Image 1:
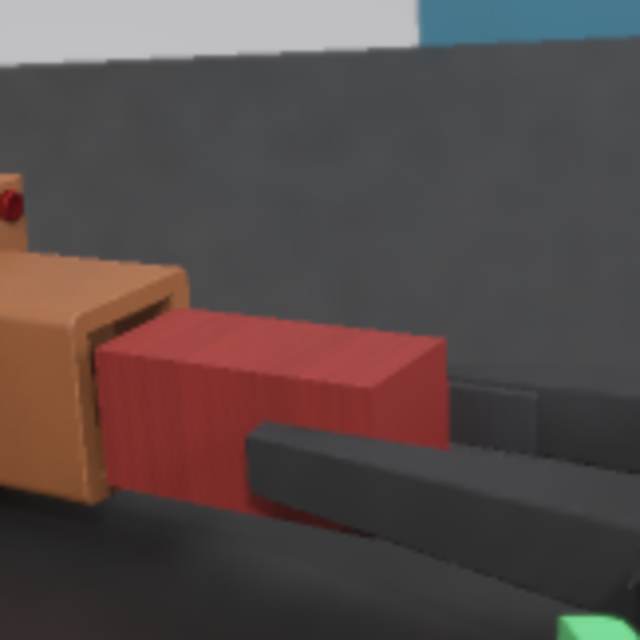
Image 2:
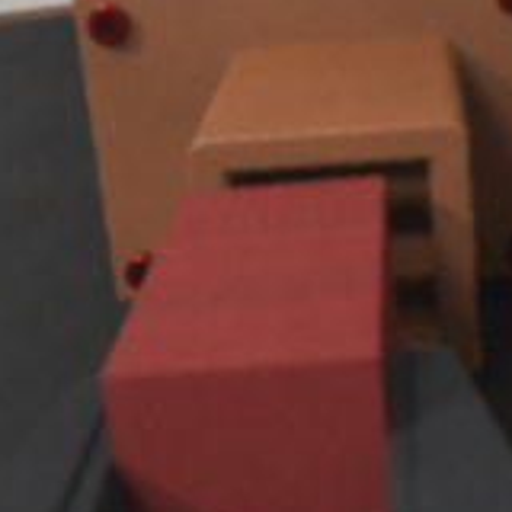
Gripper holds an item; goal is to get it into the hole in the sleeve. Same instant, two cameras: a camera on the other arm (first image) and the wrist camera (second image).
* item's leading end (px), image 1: (143, 394)
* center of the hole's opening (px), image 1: (139, 384)
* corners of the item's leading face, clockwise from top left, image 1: (93, 349), (177, 307), (188, 436), (107, 485)
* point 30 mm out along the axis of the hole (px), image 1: (283, 406)
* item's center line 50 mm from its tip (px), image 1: (401, 435)
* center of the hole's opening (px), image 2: (337, 264)
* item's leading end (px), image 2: (294, 277)
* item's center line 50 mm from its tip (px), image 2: (257, 479)
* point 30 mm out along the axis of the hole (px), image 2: (326, 364)
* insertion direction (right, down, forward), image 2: [0.05, -0.38, 0.92]
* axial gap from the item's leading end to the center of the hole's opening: 4.6 mm
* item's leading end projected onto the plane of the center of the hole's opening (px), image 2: (296, 264)
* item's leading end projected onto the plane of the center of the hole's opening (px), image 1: (122, 391)

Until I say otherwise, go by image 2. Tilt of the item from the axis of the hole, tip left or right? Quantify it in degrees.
0 degrees

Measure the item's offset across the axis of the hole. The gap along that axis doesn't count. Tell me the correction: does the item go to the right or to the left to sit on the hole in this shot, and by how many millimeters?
To the right, 5.1 millimeters

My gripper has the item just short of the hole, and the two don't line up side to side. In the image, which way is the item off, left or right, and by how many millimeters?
Left, 5.1 mm

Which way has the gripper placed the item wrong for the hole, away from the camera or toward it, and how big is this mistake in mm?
Away from the camera, 0.8 mm.

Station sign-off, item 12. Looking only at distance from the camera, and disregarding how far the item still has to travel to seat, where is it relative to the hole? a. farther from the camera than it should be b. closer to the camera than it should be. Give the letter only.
a

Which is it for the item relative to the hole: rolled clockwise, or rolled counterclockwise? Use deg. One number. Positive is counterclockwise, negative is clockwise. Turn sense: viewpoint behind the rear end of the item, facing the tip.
1
